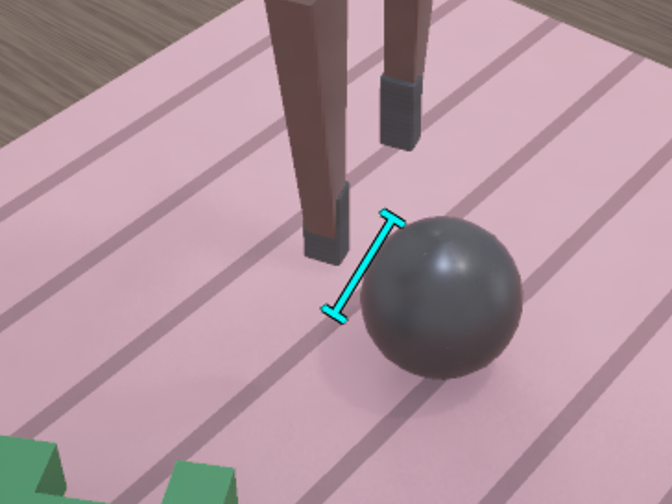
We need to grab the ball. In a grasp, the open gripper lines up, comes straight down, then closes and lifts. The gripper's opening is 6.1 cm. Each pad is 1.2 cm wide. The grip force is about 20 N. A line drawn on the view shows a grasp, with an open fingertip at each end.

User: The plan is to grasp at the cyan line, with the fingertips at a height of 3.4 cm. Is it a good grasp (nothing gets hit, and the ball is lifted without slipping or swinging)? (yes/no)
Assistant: no
